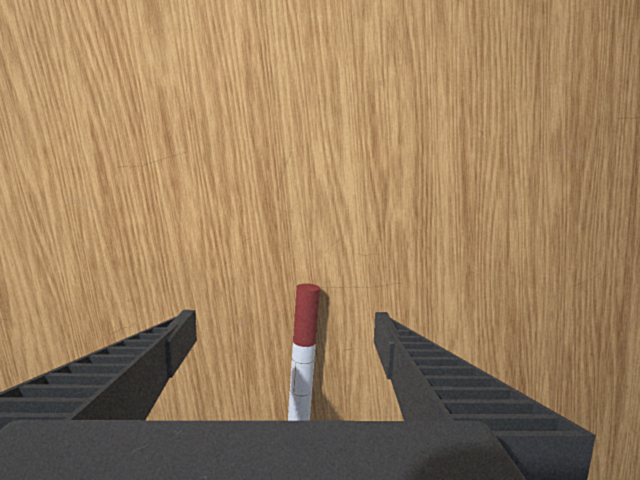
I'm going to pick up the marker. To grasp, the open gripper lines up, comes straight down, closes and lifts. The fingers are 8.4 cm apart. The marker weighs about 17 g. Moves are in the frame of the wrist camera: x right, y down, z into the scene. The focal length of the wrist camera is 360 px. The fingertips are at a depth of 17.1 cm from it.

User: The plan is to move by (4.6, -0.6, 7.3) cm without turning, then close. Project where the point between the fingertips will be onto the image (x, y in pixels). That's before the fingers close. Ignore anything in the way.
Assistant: (363, 291)

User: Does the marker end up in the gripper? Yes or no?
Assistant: No
